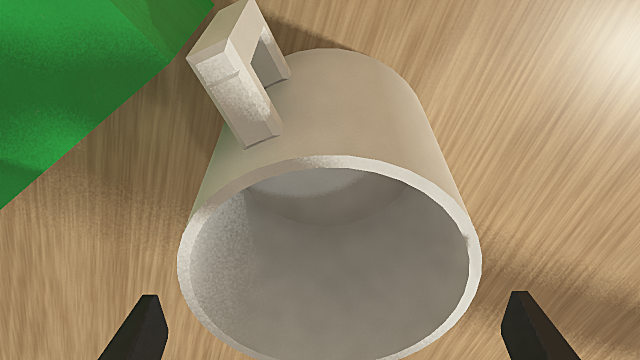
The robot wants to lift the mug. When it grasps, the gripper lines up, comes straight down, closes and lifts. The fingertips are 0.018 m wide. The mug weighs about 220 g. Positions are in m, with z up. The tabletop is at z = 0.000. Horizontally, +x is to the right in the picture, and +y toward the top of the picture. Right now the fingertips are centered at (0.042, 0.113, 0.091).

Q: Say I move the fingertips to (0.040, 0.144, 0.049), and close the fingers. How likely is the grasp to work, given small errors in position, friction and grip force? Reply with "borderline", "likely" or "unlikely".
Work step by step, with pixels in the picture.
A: Open fingertips: (177, 133) and (476, 129)
Their height above the table: 0.049 m
Way in: clear.
The fingers overlap it by 0.029 m from their tips.
Width at the pads: 0.068 m
Once gripped, the pads press on it head-on.
Weight: about 220 g
Center of mass: (320, 179), 0.031 m horizontally from the middle of where it's gripped
The pads can hold that.
Answer: likely

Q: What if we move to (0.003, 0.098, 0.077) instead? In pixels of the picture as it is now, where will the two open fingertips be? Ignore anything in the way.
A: (60, 310) and (352, 307)

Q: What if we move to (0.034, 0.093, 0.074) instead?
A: (168, 312) and (449, 309)
